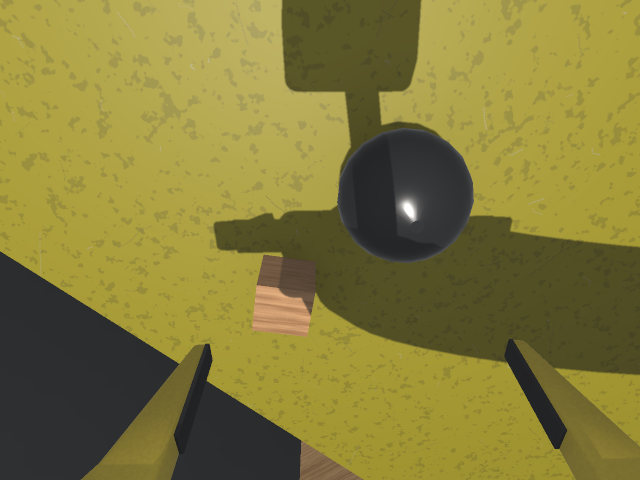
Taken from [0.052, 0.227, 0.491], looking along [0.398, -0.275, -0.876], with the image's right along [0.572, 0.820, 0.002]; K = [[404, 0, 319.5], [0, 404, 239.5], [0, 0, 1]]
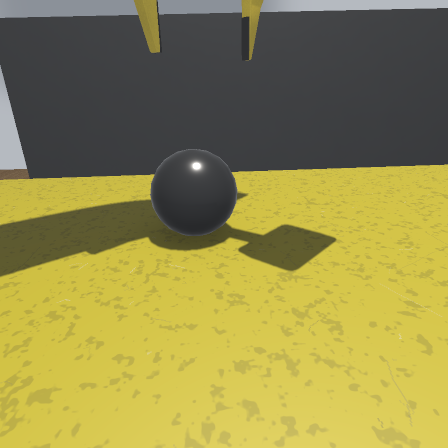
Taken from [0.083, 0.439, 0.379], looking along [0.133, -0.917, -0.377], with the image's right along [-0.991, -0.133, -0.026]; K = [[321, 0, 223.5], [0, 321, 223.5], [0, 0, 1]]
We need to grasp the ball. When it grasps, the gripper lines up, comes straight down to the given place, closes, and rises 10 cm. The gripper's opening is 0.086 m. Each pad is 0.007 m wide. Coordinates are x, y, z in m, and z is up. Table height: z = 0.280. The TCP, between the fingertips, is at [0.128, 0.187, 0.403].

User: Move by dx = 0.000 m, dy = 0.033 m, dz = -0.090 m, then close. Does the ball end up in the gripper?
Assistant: Yes

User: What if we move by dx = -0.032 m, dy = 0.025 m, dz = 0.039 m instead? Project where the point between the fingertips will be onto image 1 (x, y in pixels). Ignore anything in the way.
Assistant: [404, 340]

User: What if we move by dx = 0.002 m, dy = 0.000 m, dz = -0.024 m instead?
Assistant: [355, 303]

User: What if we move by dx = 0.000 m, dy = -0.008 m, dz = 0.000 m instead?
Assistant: [335, 361]

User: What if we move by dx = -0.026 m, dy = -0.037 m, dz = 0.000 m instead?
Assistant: [202, 349]

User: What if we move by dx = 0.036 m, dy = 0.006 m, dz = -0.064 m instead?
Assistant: [399, 291]

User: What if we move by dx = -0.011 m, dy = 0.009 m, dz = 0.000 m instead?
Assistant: [365, 310]

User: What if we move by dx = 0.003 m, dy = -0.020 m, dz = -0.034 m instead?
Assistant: [311, 311]

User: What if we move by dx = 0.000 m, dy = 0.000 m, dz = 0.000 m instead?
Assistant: [358, 349]
